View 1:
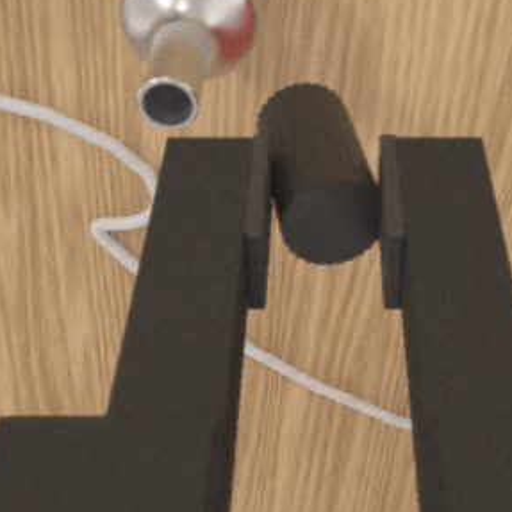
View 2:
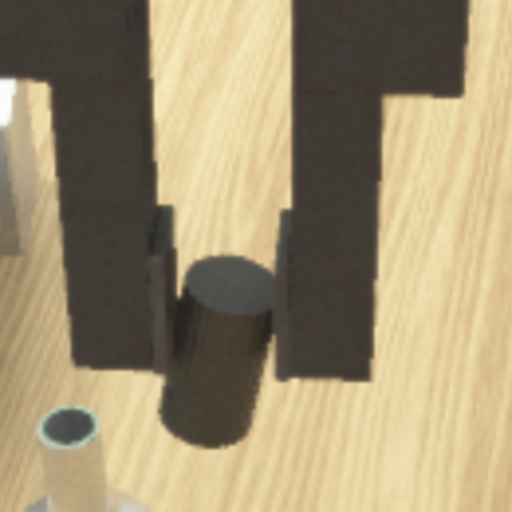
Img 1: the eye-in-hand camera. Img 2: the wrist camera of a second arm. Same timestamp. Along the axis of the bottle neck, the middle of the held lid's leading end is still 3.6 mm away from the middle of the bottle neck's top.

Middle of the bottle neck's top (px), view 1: (167, 105)
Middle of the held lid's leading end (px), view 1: (302, 123)
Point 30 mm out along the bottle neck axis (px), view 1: (136, 224)
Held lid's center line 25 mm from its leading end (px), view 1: (331, 214)
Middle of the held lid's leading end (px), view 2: (204, 417)
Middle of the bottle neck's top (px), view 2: (68, 426)
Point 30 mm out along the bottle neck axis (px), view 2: (49, 284)
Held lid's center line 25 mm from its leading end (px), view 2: (230, 295)
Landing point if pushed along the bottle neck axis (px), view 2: (205, 433)
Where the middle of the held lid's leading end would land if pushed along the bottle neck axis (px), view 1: (303, 110)
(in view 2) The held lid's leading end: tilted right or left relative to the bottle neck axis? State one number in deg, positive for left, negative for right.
+12
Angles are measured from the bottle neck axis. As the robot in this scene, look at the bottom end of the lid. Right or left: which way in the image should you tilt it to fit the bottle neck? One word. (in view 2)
right
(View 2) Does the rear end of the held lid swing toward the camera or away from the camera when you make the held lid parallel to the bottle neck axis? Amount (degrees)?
Toward, 1°
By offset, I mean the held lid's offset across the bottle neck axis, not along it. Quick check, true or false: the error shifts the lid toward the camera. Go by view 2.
True
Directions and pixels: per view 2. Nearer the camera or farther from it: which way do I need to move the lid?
Farther from it.
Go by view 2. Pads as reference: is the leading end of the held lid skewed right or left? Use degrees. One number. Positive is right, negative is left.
-10
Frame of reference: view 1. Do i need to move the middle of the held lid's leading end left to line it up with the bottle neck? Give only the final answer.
Yes
